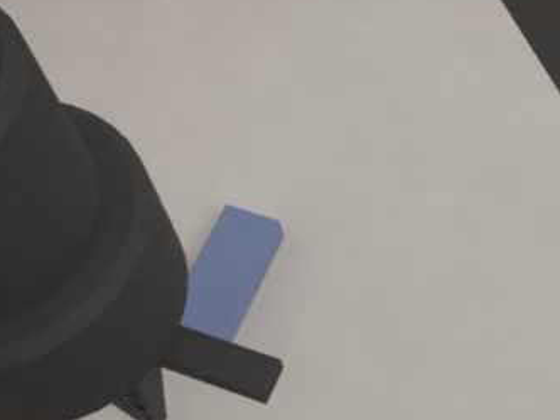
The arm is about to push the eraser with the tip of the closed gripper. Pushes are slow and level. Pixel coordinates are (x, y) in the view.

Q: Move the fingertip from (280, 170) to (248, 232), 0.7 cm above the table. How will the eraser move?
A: It slides along with almost no turn.
